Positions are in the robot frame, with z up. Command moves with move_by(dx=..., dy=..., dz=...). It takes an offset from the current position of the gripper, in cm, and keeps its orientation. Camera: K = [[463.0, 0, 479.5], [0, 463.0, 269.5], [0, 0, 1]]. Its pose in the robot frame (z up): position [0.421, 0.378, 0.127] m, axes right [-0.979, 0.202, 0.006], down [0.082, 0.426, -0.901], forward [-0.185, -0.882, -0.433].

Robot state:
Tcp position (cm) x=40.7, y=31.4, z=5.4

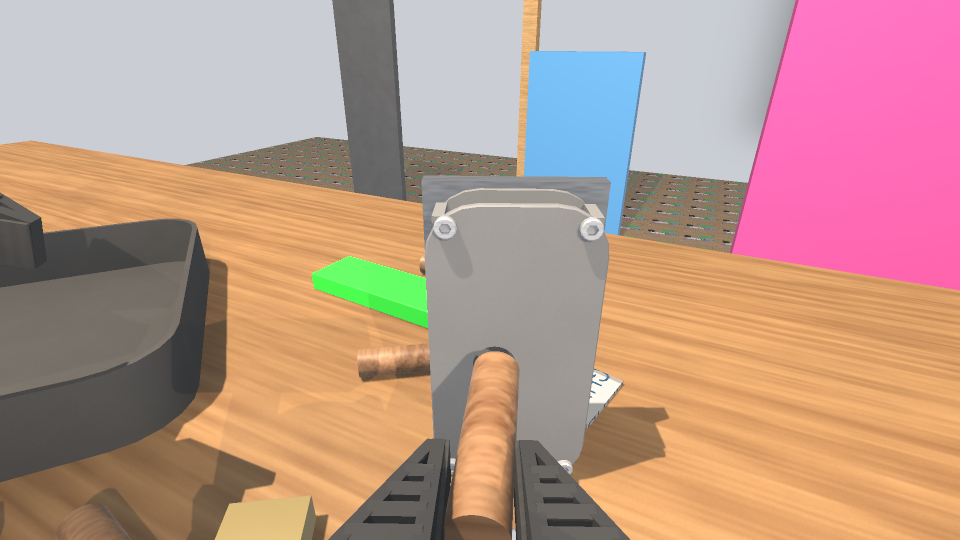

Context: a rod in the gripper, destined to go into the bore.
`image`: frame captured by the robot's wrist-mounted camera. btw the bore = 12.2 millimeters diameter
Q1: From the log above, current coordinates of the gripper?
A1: x=40.7, y=31.4, z=5.4

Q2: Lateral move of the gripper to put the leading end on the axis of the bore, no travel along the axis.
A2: move_by(dx=0.0, dy=0.0, dz=-0.6)
